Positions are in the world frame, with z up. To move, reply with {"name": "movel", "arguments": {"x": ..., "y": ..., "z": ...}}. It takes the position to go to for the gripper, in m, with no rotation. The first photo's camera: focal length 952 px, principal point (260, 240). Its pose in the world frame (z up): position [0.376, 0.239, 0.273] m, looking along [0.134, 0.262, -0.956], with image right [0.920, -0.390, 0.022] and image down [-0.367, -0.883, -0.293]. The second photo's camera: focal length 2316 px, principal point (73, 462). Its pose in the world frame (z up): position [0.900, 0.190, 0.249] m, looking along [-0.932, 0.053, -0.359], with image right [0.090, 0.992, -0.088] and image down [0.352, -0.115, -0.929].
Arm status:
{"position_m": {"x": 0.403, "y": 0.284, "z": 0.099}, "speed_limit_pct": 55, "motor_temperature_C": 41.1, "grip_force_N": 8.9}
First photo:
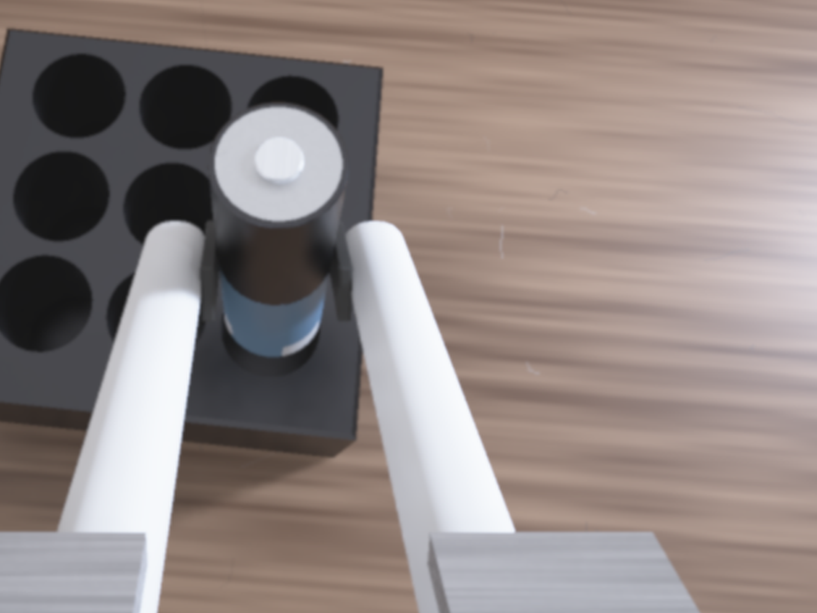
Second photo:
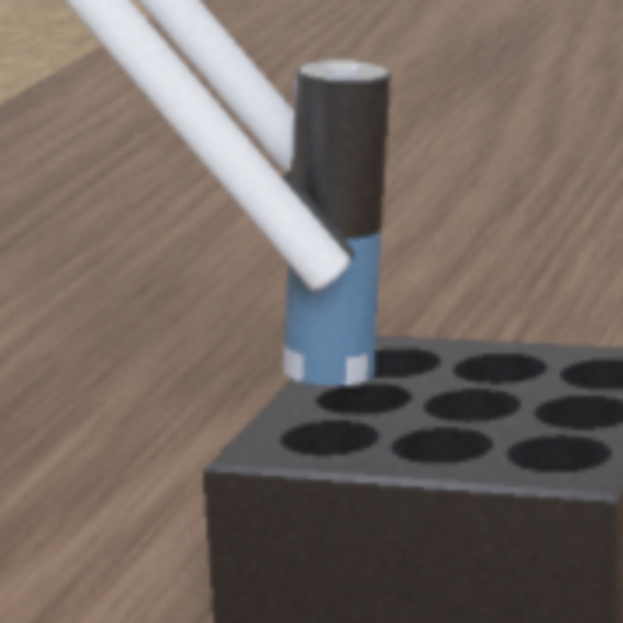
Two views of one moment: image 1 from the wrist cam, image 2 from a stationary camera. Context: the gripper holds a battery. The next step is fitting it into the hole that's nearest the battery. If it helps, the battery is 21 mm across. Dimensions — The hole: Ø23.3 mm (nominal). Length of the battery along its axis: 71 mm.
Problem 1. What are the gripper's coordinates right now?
{"x": 0.403, "y": 0.284, "z": 0.099}
